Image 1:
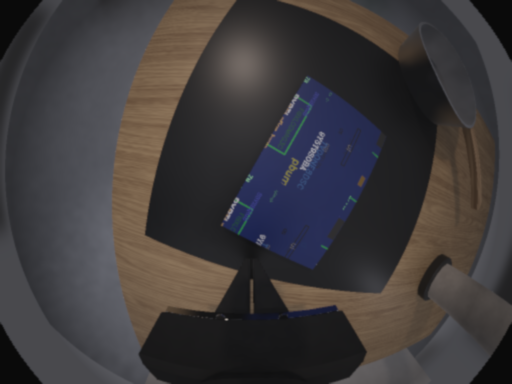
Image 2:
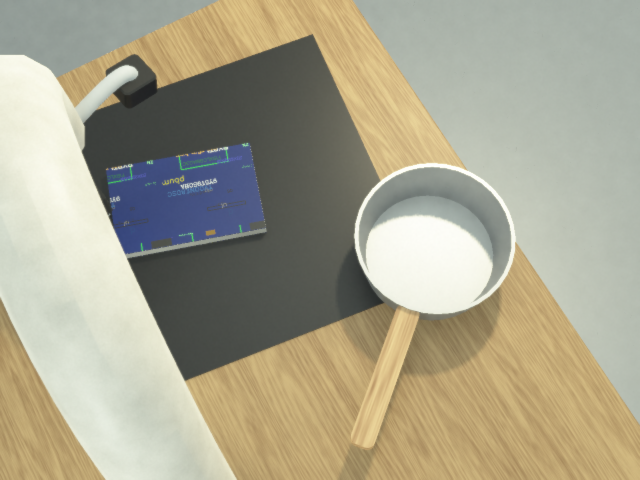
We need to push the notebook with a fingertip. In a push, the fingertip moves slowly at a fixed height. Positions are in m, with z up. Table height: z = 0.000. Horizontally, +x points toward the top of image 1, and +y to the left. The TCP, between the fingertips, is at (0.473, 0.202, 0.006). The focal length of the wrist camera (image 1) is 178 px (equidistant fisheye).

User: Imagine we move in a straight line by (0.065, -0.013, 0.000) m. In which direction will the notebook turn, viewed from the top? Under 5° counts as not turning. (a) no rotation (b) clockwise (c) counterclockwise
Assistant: b

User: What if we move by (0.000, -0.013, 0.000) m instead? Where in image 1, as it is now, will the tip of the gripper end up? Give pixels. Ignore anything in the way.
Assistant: (265, 263)

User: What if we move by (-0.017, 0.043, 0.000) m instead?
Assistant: (207, 276)

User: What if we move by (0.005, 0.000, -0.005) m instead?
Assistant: (251, 255)
